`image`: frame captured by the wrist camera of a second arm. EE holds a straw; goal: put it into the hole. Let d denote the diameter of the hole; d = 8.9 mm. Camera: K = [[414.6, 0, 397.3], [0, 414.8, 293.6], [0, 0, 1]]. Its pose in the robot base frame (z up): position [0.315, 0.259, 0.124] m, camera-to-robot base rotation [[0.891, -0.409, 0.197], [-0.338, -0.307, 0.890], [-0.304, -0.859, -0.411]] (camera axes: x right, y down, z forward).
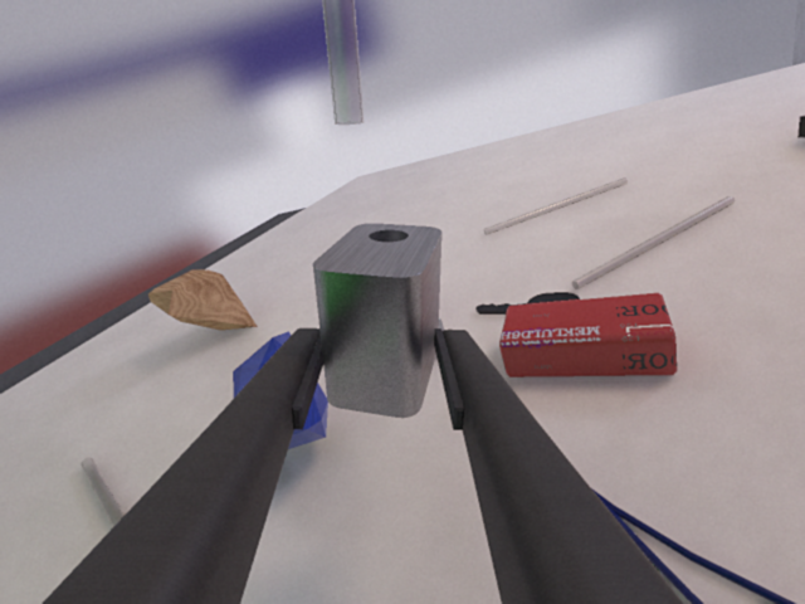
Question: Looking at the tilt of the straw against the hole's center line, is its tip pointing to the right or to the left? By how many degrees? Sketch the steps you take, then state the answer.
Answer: Tip at [349, 123]
10 mm back along its center line: [344, 66]
If it were straight, that would be at [346, 64]
The difference has a component of 2.3 px to the left
At about 5.38 px/mm, that's 2.3 / 5.38 = 0.4 mm
Its rear end leans asin(0.4 / 10) = 2° that way, so its tip points to the right
So: 2° right
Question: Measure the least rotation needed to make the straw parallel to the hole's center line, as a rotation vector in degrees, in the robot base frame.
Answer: [9, 0, -3]
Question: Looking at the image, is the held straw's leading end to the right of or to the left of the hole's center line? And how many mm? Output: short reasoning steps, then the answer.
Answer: Tip at [349, 123], hole at [388, 235]
Gap along the axis ≈ 23.3 mm
Pushed straight in, it lands at [356, 237]
Its miss has a component of 32.7 px to the left
Scale that way ≈ 4.53 px/mm
Offset = 32.7 / 4.53 = 7.2 mm
So: 7.2 mm left
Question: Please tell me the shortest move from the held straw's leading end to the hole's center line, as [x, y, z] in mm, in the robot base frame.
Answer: [6.8, -1.4, -2.1]
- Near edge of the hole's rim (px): [389, 242]
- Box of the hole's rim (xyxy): [368, 229, 408, 242]
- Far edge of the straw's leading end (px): [350, 124]
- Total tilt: 9°
